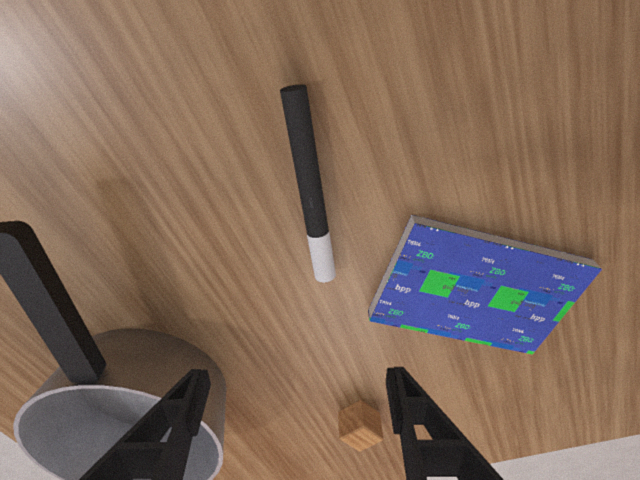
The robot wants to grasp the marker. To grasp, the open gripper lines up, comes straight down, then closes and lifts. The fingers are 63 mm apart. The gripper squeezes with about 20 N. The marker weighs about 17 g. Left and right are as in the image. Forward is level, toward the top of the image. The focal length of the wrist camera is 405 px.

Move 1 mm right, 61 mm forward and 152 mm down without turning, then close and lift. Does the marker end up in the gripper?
Yes

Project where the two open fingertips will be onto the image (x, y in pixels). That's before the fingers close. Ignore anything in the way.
[255, 96] and [362, 94]
